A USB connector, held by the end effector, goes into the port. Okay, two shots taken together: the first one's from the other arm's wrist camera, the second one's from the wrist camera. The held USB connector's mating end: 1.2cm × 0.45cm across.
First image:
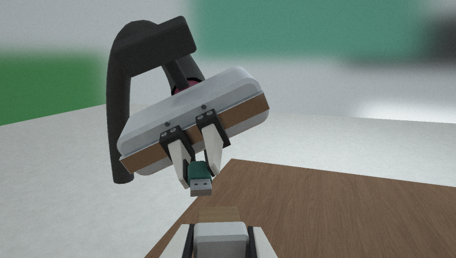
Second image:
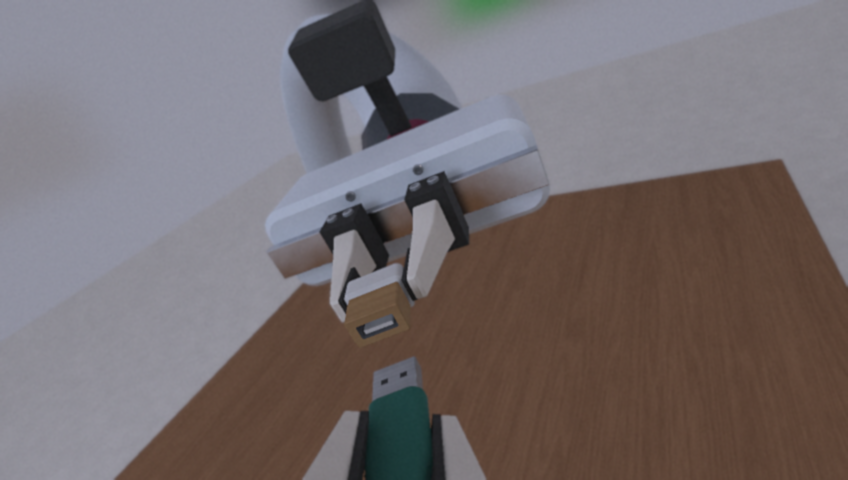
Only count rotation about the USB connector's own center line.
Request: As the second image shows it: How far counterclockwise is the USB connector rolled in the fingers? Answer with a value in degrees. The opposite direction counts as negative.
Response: 26
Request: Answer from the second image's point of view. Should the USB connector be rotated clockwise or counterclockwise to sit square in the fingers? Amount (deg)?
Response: 26° clockwise
